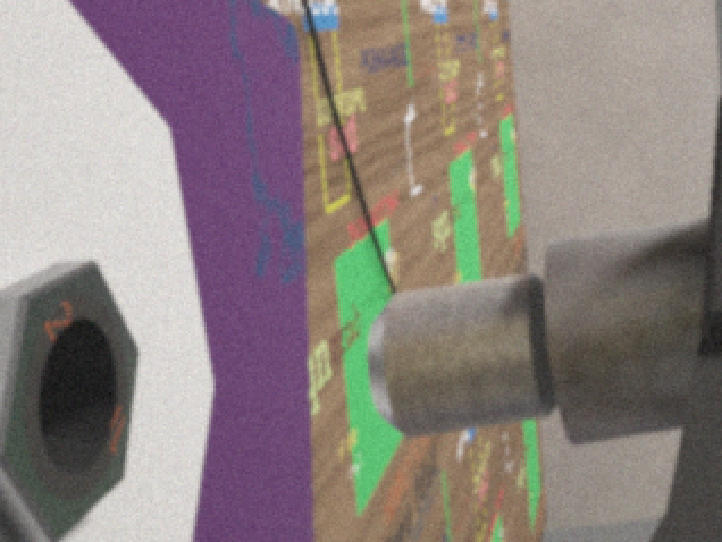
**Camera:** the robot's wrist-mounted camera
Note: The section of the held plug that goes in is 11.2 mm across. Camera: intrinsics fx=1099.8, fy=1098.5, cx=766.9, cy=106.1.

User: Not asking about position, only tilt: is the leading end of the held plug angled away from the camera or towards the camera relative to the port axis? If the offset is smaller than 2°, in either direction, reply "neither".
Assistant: away
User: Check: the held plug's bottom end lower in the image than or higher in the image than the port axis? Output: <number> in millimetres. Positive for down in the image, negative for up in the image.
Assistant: 0
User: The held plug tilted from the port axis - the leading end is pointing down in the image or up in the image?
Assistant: down
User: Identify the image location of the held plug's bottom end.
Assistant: [383, 368]
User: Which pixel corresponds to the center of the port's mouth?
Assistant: [79, 395]
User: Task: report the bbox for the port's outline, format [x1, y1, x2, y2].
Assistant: [38, 318, 116, 475]
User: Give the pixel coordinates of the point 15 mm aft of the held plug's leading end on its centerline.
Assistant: [575, 338]
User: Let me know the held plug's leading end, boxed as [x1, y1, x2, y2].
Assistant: [367, 317, 398, 419]
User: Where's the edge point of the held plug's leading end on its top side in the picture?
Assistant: [379, 317]
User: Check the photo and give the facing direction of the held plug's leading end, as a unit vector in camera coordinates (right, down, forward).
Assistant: [-0.99, 0.14, -0.07]
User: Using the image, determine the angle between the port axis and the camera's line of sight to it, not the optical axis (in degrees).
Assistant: 64
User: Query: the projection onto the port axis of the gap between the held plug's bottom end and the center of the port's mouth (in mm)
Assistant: 22
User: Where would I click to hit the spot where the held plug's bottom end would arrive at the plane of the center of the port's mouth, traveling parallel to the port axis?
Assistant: [80, 395]
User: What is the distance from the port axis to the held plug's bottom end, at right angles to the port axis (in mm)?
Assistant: 0
